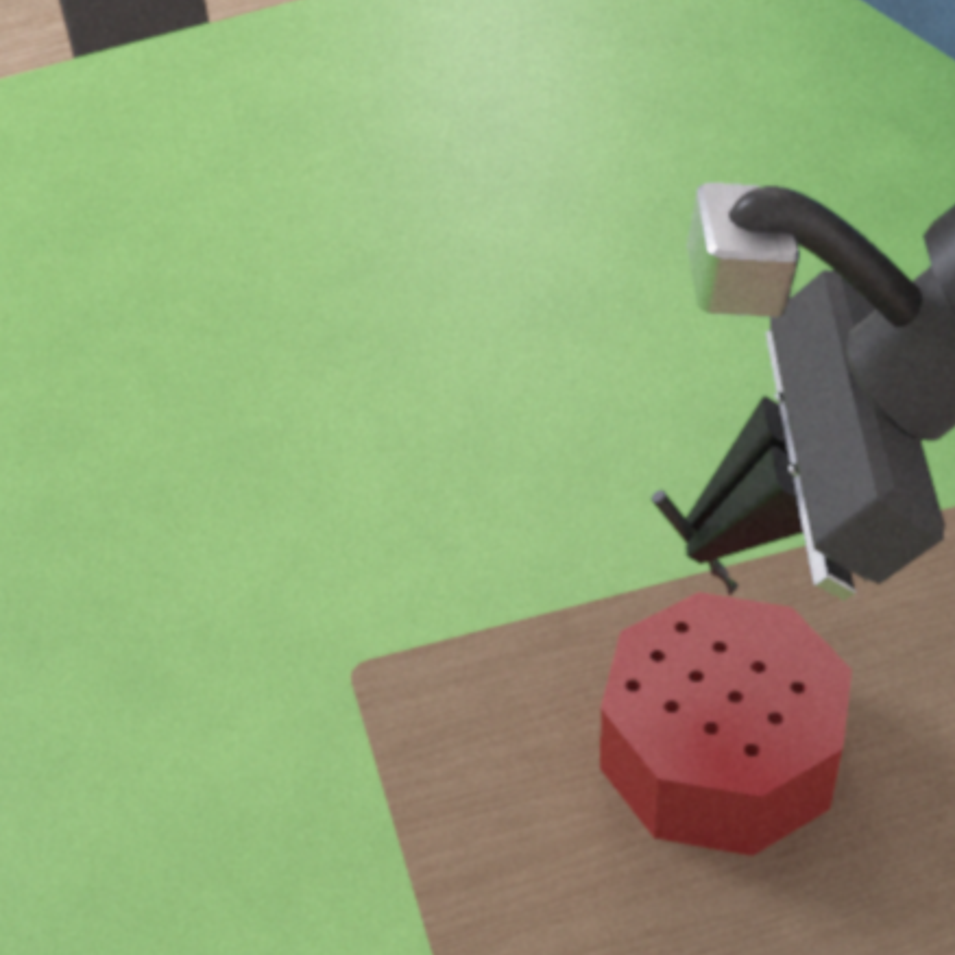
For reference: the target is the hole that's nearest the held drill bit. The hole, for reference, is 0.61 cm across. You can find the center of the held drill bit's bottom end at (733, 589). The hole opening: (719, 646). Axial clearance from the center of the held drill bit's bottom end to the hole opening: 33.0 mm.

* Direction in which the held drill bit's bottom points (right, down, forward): [0.47, 0.59, 0.66]
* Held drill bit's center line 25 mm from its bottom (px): (702, 550)

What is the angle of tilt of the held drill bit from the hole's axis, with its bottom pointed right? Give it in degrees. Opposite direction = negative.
30

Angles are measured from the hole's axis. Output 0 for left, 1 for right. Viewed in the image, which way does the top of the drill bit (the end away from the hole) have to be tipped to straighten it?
1

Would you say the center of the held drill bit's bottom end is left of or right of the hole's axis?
Right
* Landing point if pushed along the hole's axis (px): (727, 647)

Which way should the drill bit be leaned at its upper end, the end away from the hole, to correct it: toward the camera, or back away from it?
Back away from it

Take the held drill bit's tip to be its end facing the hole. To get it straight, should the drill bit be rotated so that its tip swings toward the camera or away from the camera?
Toward the camera
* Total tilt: 30°
